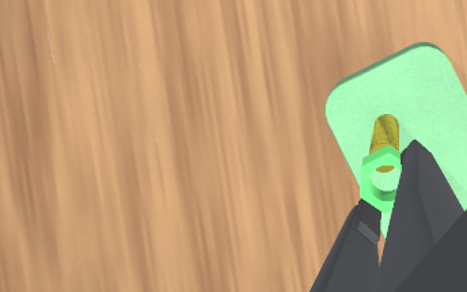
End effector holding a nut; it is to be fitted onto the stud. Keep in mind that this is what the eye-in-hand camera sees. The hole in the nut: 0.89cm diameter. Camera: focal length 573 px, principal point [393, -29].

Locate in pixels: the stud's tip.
[383, 157]
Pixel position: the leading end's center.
[387, 173]
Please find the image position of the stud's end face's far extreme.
[382, 172]
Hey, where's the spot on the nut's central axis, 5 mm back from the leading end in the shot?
[387, 180]
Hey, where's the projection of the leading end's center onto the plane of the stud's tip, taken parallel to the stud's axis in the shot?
[387, 170]
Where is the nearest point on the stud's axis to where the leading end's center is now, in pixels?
[383, 160]
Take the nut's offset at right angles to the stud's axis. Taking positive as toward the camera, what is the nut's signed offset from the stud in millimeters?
-3 mm
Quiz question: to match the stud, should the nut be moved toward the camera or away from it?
Toward it
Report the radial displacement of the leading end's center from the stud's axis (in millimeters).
3 mm
